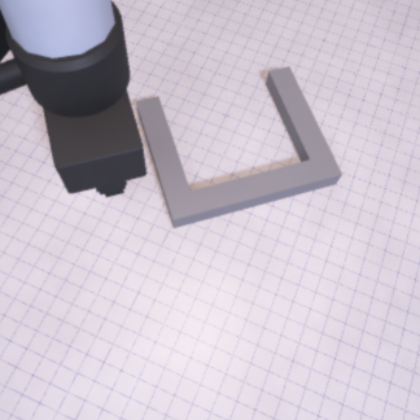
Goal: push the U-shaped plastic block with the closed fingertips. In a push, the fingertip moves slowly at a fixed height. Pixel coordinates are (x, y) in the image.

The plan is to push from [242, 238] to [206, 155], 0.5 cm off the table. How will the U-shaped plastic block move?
It slides, and turns clockwise by about 25° (seen from above).
